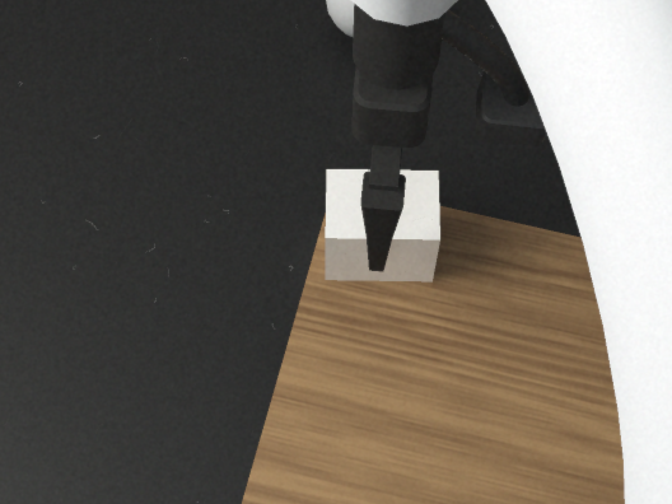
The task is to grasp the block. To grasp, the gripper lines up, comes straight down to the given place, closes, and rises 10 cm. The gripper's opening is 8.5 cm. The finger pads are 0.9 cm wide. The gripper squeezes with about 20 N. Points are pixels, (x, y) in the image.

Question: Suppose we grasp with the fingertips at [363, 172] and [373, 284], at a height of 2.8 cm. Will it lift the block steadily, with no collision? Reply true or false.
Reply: true
